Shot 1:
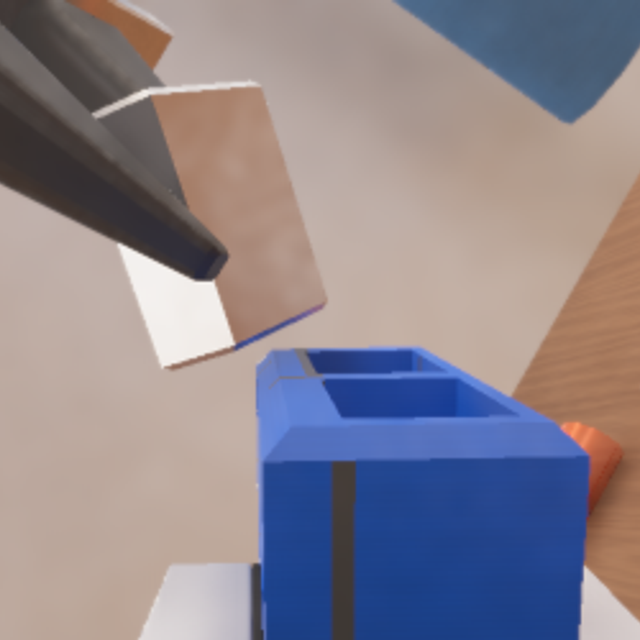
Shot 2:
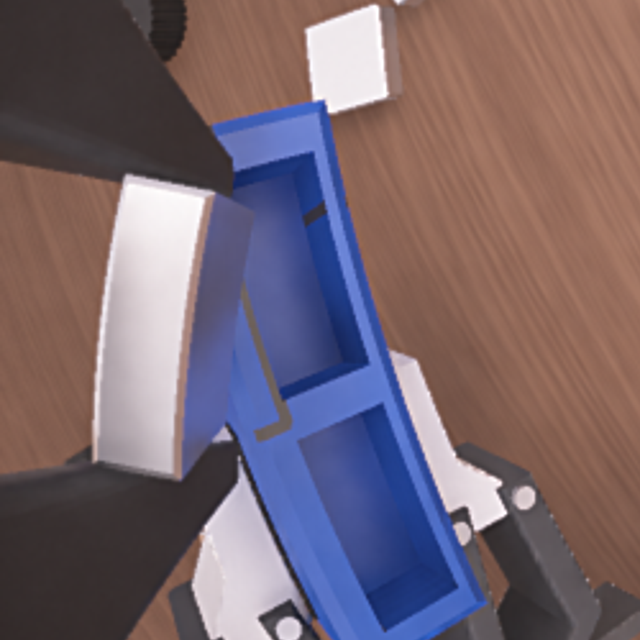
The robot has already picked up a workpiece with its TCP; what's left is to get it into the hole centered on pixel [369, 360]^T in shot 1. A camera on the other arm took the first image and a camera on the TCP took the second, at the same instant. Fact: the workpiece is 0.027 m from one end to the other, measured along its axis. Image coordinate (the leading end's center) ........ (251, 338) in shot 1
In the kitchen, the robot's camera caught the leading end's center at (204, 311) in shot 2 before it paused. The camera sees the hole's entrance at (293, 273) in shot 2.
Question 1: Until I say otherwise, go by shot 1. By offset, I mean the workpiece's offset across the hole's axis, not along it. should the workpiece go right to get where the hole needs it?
yes

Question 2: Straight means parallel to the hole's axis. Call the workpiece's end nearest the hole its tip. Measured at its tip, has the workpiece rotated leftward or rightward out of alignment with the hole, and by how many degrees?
Rightward, 18°

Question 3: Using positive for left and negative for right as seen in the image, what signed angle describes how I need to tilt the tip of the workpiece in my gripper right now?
18°

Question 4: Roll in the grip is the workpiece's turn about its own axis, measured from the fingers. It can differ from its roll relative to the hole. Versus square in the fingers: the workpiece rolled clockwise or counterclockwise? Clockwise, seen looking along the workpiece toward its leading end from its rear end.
clockwise

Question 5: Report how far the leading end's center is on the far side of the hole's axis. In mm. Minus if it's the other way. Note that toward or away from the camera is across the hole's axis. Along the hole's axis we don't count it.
-1.5

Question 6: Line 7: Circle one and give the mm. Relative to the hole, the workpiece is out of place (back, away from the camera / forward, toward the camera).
Forward, toward the camera, 1.5 mm

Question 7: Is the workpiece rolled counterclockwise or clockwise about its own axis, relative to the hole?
clockwise
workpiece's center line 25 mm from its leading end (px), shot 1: (179, 119)
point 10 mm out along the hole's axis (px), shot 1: (370, 272)
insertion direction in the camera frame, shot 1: [0.02, 0.96, 0.28]
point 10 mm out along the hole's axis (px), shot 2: (308, 267)
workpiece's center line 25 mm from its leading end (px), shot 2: (149, 328)
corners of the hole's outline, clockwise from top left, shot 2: (219, 175), (313, 150), (370, 364), (282, 401)
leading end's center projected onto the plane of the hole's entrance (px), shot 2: (202, 312)
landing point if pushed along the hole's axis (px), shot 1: (252, 363)

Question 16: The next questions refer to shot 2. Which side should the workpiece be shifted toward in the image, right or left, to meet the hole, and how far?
Right, 12.7 mm

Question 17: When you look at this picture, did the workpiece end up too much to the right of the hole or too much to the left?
left
